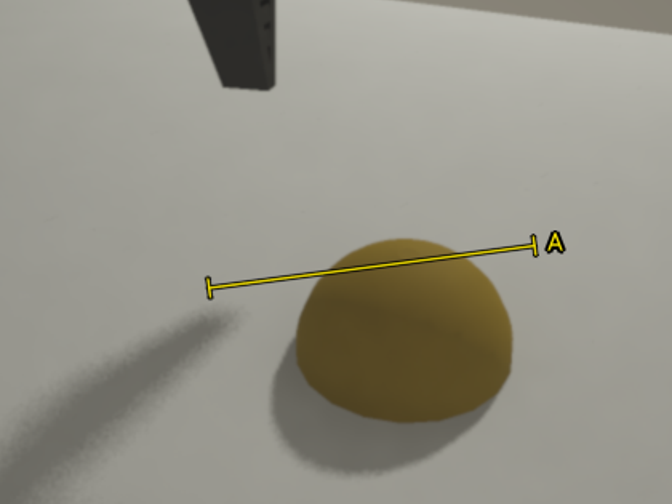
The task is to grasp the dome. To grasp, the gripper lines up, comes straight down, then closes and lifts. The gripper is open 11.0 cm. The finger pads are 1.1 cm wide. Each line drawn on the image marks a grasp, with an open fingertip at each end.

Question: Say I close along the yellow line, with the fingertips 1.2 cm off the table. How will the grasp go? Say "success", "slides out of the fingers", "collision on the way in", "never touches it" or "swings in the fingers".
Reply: slides out of the fingers
